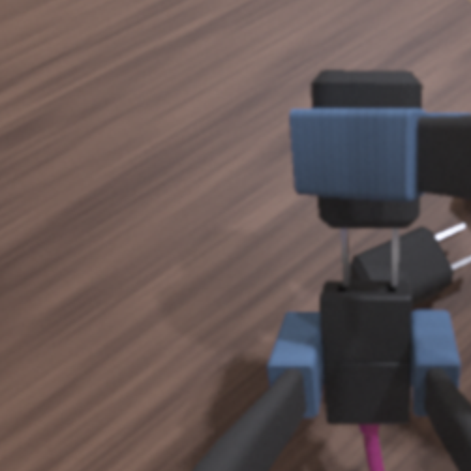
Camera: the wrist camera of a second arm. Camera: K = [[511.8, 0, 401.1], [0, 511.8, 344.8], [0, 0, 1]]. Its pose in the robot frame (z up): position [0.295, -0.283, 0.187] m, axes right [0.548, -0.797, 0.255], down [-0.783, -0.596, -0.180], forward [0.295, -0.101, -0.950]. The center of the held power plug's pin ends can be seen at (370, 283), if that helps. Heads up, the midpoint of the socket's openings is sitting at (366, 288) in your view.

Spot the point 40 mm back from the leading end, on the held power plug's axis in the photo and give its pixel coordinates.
(367, 118)
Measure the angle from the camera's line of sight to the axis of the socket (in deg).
73°
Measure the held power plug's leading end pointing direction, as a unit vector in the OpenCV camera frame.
[-0.01, 0.91, 0.42]
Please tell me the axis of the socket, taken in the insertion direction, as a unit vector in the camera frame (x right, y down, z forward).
[-0.01, 0.92, 0.40]
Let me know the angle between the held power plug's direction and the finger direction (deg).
89°
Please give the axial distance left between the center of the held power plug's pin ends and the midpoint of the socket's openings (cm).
0.05 cm
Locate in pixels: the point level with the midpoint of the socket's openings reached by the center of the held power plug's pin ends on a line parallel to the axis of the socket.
(370, 285)
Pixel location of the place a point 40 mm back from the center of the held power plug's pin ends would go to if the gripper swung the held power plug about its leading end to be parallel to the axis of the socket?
(367, 118)
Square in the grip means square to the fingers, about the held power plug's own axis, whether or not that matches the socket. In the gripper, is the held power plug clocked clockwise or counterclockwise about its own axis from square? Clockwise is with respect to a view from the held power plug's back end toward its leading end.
counterclockwise
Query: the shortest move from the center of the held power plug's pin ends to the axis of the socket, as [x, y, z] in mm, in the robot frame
[-2.0, 0.5, 1.6]
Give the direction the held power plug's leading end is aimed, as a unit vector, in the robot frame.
[-0.59, -0.58, -0.56]
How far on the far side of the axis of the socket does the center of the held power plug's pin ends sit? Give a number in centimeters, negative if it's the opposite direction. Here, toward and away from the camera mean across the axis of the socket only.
0.23
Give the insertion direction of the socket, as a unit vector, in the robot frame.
[-0.60, -0.58, -0.55]
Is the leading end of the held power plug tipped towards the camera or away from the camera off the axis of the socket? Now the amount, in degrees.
away, 1°
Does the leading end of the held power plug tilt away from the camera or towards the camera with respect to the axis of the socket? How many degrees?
away, 1°
